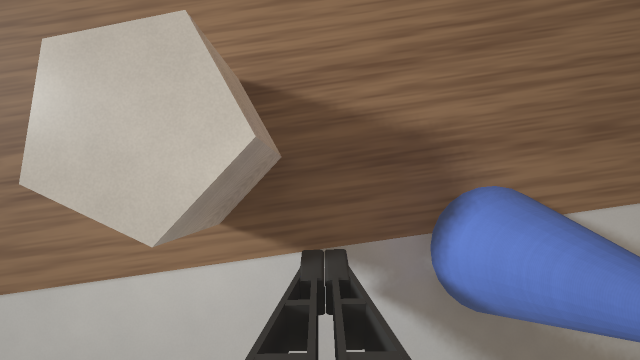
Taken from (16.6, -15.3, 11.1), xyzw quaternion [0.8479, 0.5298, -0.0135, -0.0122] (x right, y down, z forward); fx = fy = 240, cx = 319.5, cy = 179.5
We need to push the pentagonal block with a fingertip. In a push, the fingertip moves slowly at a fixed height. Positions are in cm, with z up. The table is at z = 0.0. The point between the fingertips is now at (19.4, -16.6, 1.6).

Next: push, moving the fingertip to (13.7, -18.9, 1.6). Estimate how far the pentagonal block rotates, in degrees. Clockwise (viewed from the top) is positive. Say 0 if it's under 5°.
0
